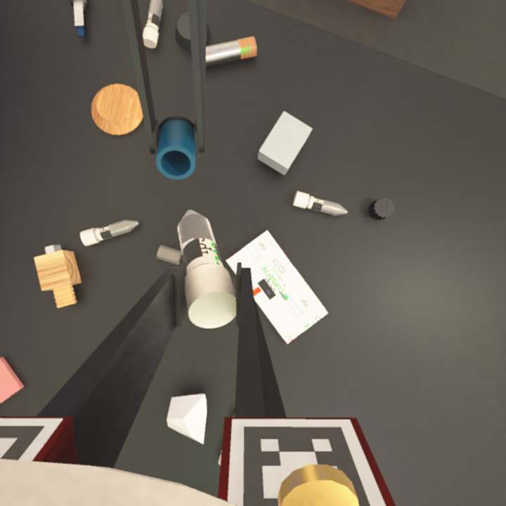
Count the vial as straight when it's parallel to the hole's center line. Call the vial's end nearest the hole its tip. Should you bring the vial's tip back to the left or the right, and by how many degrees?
The right, 8°
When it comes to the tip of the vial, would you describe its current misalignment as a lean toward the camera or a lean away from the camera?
Away
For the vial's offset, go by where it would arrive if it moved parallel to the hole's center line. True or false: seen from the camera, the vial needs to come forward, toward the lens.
False
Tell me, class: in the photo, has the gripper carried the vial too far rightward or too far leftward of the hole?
It has carried it too far rightward.
